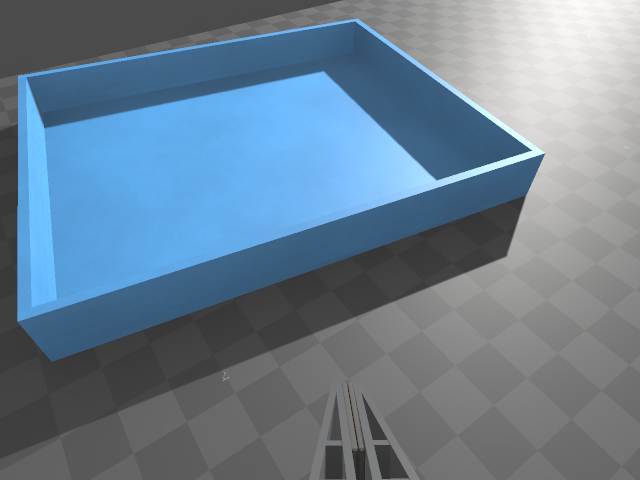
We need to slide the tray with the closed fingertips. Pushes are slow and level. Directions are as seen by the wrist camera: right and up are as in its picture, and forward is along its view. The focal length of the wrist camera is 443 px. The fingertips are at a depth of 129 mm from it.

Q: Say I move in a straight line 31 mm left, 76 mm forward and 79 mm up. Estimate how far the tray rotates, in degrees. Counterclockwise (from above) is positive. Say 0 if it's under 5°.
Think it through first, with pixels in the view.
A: The push goes from [346, 404] to [269, 173].
In the view, it goes mostly up.
The center of mass is at [257, 141]. Projected to the push's height, it's at [256, 128].
The push's line passes through the center of mass.
Pushing up, through the center of mass, slides it with almost no turn.
Answer: 0

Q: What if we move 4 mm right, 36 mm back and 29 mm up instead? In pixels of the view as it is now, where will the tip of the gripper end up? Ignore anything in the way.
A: [374, 330]

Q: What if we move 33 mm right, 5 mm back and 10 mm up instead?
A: [464, 376]

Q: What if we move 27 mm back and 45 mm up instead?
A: [353, 251]
